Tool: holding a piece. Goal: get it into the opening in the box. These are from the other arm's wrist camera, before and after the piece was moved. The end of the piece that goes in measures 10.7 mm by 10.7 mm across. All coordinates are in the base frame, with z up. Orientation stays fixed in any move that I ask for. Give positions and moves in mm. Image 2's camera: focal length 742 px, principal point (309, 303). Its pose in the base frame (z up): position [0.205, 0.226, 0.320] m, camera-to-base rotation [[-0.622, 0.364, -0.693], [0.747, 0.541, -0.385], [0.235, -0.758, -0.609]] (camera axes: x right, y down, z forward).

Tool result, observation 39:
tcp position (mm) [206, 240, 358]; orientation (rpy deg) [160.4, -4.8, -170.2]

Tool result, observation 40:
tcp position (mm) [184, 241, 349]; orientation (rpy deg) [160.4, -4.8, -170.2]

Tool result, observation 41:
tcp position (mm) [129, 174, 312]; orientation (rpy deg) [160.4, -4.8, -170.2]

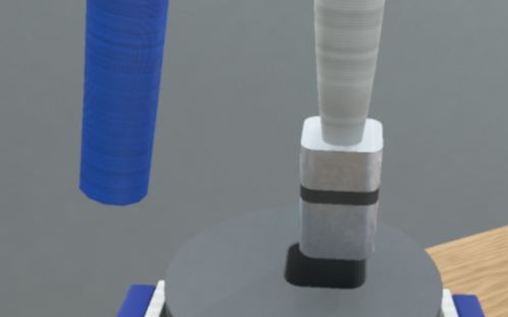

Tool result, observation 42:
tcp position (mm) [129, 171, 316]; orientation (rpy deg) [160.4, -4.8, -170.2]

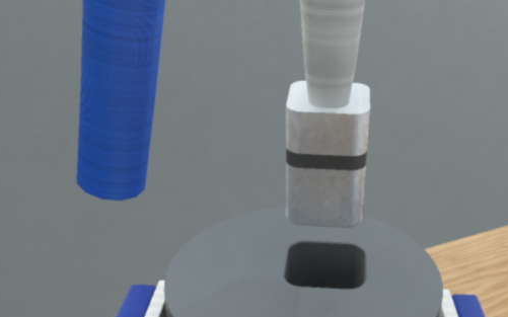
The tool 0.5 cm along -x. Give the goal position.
[124, 171, 316]
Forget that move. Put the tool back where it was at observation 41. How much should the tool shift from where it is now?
[0, 3, -4]
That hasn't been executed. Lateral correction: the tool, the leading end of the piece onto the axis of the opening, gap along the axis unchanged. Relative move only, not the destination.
[0, 0, 0]
